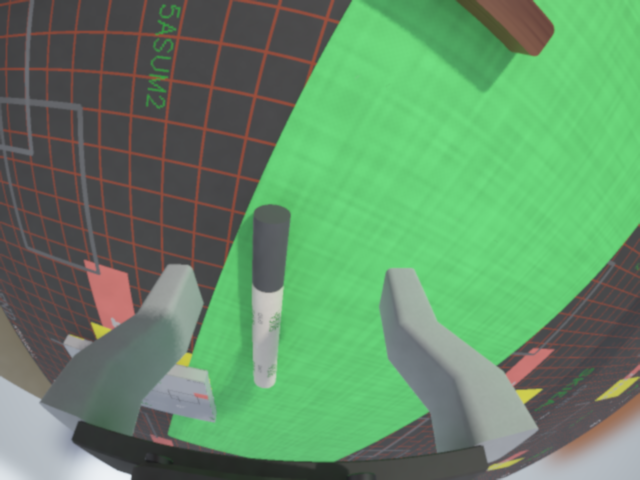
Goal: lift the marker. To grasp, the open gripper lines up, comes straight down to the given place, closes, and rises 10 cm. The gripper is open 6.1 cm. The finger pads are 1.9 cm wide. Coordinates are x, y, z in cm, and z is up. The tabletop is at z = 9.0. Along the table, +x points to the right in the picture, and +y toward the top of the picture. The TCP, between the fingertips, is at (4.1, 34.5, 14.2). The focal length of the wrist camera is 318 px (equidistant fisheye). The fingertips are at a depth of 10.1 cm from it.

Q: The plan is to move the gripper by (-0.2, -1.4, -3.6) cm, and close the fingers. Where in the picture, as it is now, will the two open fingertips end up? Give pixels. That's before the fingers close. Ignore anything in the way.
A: (223, 252) and (360, 254)

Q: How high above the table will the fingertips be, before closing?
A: 1.5 cm

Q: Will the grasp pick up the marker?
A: No

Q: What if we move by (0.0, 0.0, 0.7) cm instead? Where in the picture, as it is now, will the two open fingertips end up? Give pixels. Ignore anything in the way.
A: (192, 301) and (385, 305)
